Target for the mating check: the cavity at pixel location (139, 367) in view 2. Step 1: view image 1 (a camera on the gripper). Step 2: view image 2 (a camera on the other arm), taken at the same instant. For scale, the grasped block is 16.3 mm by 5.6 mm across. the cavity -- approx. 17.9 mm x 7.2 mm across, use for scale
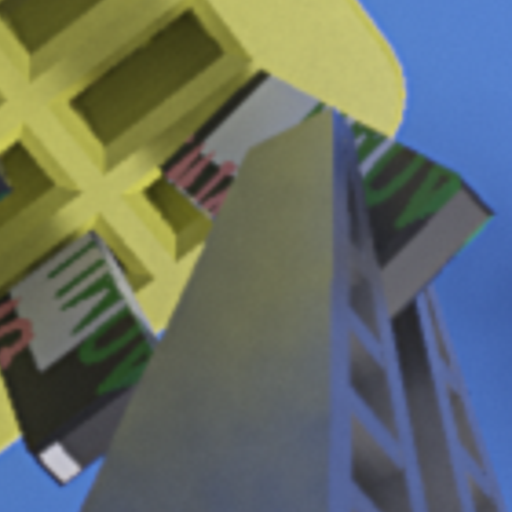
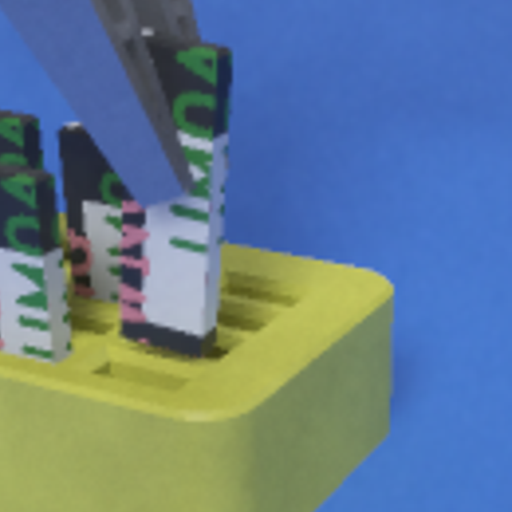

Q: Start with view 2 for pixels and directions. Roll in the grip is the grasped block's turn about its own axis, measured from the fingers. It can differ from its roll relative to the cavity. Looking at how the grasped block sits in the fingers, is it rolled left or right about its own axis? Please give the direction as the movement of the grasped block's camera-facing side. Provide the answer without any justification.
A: right
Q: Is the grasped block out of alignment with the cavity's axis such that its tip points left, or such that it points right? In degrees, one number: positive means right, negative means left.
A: -5
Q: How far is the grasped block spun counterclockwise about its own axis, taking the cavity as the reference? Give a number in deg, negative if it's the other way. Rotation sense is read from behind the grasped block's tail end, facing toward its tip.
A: 5
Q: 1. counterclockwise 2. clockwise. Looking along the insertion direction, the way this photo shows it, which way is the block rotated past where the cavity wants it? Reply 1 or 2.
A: 1
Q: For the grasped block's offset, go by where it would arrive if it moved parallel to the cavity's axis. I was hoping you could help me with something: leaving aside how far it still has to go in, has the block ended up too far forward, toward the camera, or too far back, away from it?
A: back
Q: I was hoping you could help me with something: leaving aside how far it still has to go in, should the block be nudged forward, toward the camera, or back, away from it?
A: forward
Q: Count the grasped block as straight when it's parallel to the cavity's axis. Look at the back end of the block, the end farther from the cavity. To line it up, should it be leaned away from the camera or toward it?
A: Away
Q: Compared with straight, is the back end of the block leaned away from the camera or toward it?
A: Toward the camera
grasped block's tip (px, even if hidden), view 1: (222, 133)
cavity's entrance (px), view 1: (222, 172)
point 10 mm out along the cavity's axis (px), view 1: (244, 200)
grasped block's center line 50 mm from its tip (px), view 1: (398, 251)
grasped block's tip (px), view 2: (167, 345)
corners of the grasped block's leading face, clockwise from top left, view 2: (125, 339), (136, 332), (208, 351), (198, 360)
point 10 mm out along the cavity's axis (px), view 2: (135, 315)
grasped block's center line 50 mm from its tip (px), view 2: (178, 63)
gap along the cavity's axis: 3 mm
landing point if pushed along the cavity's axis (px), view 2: (168, 360)
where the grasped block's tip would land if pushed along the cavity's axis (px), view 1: (216, 126)
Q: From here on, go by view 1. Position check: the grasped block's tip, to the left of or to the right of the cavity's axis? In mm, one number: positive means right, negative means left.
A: -1
